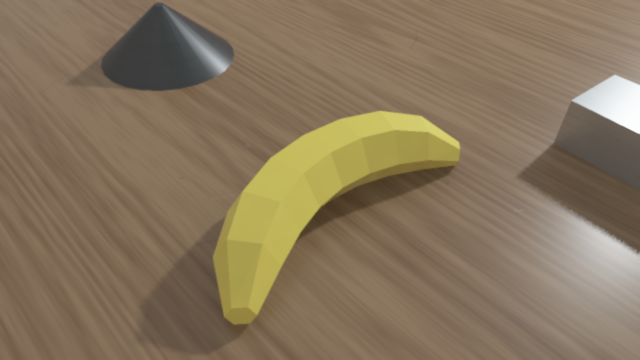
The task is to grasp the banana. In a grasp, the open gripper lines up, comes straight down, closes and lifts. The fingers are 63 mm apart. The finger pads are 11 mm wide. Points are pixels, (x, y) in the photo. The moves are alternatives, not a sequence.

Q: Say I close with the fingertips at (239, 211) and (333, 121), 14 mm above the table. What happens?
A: A finger hits the banana on the way in.

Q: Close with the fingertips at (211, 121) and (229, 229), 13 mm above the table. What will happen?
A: A finger hits the banana on the way in.

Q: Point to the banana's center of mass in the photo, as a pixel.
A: (327, 179)

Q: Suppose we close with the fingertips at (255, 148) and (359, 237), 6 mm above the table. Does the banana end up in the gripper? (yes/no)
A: yes

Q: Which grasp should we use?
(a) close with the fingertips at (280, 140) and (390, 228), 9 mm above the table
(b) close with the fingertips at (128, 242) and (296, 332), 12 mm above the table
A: (a)

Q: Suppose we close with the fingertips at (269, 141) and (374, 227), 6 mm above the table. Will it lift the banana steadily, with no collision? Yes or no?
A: Yes

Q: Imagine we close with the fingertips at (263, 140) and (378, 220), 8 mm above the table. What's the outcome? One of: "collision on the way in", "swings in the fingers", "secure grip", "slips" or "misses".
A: secure grip

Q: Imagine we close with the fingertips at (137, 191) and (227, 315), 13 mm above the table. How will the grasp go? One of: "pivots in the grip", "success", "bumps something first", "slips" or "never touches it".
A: never touches it

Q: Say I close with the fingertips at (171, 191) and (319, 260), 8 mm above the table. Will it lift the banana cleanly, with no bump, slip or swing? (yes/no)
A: yes

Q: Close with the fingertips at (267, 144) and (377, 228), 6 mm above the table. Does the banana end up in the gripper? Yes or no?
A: Yes
